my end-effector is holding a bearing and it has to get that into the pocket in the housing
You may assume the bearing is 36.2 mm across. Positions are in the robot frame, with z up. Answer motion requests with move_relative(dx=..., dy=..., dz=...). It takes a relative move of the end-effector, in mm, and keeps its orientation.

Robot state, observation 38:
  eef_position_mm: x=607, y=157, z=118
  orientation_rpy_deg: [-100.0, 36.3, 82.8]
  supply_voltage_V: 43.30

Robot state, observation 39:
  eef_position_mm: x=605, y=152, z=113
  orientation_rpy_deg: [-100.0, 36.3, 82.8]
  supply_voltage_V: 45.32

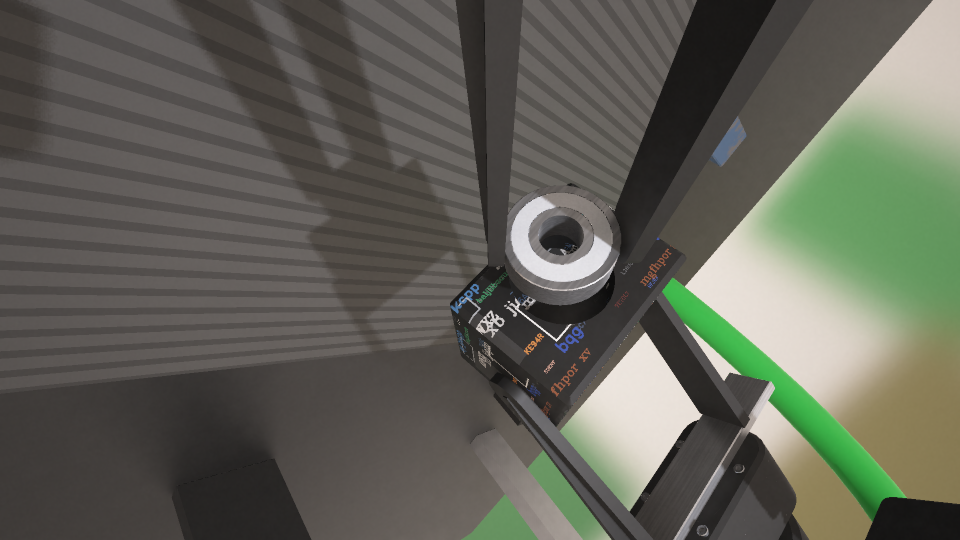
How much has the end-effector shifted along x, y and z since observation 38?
x=-2, y=-5, z=-5
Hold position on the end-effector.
move_relative(dx=0, dy=0, dz=0)
